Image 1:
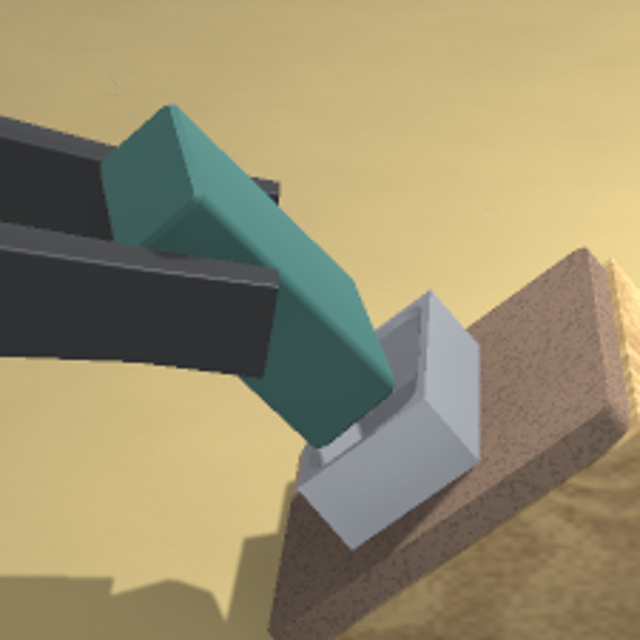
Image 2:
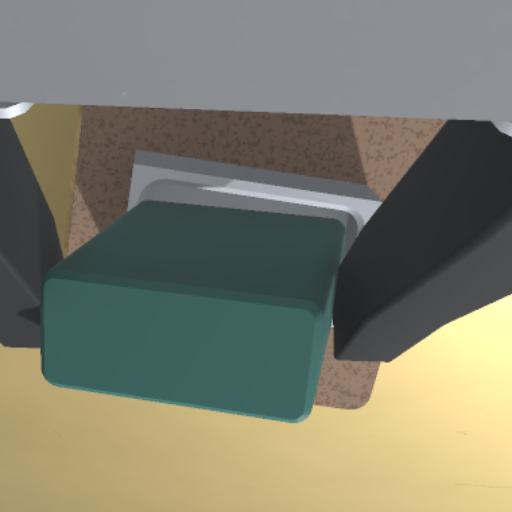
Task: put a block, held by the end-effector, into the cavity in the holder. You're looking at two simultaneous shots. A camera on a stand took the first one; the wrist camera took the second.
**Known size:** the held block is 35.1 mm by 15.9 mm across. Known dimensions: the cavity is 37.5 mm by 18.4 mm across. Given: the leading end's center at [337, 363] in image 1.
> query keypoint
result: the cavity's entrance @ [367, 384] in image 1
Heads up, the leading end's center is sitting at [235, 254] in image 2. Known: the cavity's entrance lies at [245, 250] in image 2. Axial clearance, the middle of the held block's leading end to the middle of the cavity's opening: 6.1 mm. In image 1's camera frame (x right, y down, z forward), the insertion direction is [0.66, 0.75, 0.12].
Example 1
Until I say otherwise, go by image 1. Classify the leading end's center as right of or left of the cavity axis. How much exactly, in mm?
left, 1 mm

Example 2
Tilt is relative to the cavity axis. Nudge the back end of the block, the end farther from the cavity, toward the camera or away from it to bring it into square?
Away from it

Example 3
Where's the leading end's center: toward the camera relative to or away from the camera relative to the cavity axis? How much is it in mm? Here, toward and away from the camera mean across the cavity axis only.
toward, 2 mm

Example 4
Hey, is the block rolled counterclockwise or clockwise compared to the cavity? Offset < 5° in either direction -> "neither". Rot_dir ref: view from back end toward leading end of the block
counterclockwise

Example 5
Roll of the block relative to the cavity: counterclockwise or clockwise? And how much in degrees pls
counterclockwise, 6.4°

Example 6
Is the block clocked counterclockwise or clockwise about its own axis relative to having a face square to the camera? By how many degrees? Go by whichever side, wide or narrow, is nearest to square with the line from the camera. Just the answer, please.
clockwise, 13.4°
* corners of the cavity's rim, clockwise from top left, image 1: [329, 369], [417, 304], [410, 400], [312, 470]
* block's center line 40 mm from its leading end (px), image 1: [163, 195]
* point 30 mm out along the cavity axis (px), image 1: [241, 239]
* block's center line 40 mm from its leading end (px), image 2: [179, 337]
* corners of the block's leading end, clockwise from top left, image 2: [141, 203], [341, 223], [330, 307], [138, 283]
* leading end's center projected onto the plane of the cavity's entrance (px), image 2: [233, 244]
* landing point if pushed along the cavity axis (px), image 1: [362, 392]
